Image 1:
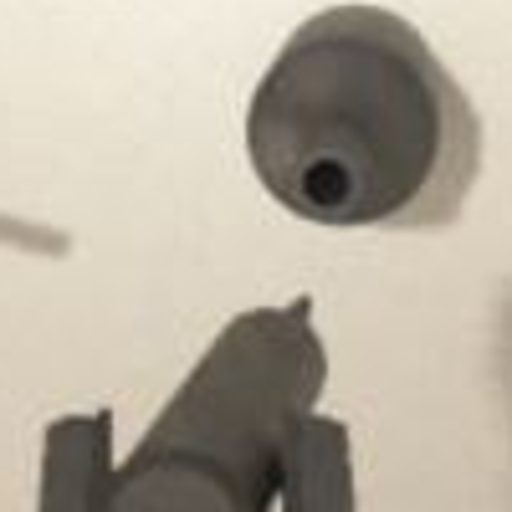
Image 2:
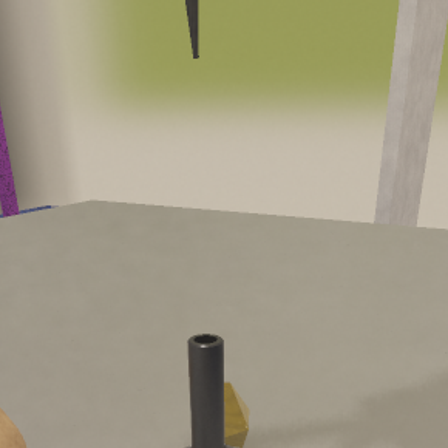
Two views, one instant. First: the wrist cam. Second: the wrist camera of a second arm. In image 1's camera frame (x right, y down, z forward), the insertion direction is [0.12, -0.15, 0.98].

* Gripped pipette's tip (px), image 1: [306, 299]
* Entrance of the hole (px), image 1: [326, 183]
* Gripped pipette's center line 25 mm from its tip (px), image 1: [279, 347]
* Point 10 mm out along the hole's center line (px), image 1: [322, 197]
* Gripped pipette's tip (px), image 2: [196, 58]
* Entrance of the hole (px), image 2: [205, 339]
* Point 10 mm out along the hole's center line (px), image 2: [204, 303]
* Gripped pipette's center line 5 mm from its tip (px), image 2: [194, 30]
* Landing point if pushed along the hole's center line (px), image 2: [204, 337]
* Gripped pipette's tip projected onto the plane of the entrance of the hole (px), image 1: [338, 183]
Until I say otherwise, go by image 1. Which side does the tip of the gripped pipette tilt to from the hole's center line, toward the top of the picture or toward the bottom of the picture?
Down
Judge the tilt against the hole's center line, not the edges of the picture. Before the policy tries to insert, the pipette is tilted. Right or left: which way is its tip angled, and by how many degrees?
Right, 2 degrees
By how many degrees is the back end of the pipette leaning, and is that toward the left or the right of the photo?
2°, toward the left.
